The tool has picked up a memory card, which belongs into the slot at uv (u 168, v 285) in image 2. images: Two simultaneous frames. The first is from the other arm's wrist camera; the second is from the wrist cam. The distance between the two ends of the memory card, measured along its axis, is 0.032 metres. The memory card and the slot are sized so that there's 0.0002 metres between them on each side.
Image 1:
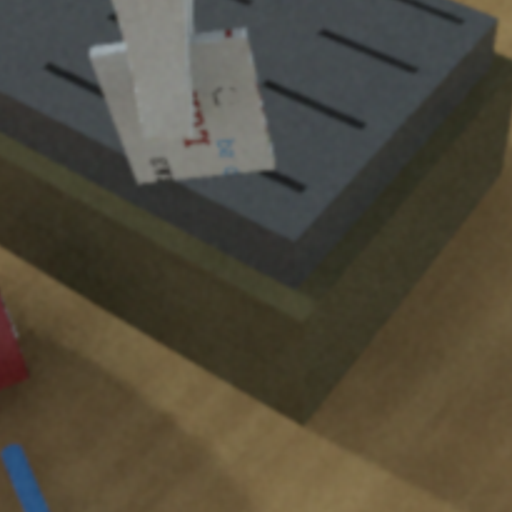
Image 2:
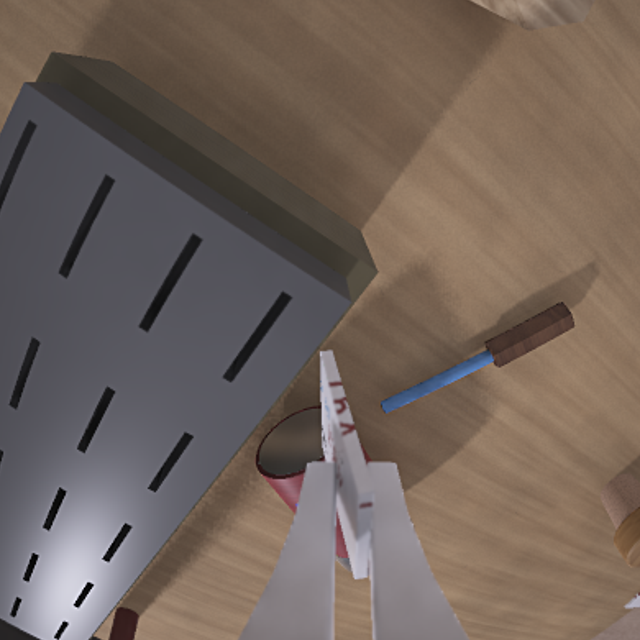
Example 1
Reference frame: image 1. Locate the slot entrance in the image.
(312, 104)

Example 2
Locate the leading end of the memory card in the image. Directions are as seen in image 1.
(205, 172)

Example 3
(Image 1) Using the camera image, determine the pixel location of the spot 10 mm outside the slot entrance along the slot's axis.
(313, 65)

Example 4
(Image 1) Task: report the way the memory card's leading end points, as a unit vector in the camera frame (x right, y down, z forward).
[0.10, 0.56, 0.82]

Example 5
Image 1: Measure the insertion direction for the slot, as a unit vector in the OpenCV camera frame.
[-0.01, 0.66, 0.75]

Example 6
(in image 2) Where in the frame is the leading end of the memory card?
(326, 401)

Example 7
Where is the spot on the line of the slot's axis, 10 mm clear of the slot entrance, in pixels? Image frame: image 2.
(154, 305)

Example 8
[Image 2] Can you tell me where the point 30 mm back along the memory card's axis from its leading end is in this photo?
(360, 531)

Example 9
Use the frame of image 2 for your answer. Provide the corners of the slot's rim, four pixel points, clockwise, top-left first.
(192, 232), (203, 239), (147, 332), (138, 326)

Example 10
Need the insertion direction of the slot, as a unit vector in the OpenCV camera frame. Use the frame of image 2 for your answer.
[-0.12, -0.32, 0.94]

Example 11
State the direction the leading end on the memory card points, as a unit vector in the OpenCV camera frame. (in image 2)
[-0.23, -0.43, 0.87]

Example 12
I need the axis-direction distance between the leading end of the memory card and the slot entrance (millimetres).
12.1 mm

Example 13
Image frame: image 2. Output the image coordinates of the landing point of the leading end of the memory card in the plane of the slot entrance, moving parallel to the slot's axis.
(323, 368)

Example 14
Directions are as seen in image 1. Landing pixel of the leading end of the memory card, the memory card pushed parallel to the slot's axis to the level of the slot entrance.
(210, 219)

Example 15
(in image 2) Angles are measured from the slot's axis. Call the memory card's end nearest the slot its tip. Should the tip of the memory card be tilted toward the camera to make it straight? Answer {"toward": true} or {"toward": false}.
{"toward": false}

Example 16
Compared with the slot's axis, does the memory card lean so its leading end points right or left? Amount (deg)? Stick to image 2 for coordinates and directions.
Left, 8°

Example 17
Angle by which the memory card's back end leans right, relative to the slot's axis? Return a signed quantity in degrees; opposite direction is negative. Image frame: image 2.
8

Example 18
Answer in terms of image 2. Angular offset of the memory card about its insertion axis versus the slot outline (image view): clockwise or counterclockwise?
counterclockwise

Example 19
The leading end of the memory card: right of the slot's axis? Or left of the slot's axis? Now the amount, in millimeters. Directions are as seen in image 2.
Right, 35.2 mm

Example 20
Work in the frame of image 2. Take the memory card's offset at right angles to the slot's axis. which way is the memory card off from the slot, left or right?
right

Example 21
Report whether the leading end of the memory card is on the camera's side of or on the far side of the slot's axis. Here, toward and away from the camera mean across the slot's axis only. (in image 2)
Far side
